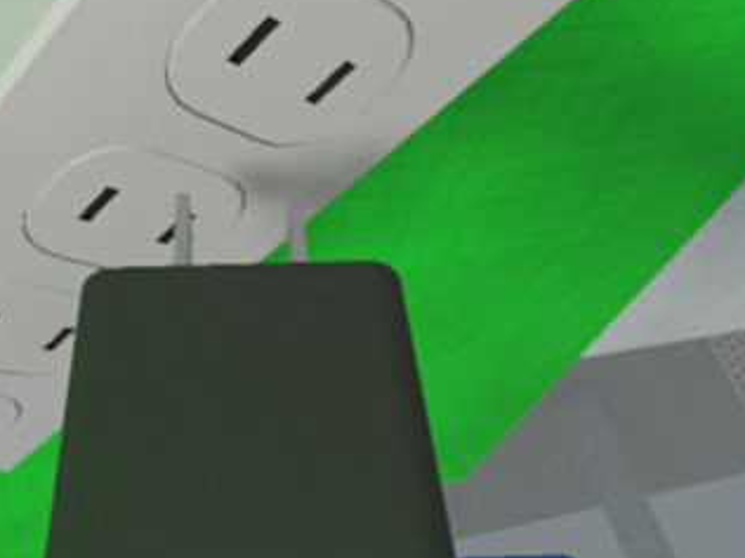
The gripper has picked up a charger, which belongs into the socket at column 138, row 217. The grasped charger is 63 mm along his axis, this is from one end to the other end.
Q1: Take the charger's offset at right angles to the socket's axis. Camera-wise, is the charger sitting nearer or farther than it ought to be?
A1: nearer

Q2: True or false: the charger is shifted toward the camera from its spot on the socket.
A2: True

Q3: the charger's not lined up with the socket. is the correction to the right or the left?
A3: to the left

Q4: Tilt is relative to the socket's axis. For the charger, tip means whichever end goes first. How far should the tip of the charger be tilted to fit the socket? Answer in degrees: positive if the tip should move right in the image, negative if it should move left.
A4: -12°

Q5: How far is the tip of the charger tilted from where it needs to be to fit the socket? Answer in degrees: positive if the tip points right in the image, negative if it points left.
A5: +12°

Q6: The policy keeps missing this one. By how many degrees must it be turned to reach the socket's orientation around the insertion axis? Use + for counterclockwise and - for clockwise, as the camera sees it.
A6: -42°

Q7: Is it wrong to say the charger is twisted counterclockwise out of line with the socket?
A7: No

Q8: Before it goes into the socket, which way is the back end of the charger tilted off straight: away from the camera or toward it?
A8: The back end is tilted 16° toward the camera.

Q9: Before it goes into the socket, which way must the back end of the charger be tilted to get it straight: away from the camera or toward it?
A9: The back end must be tilted 16° away from the camera.
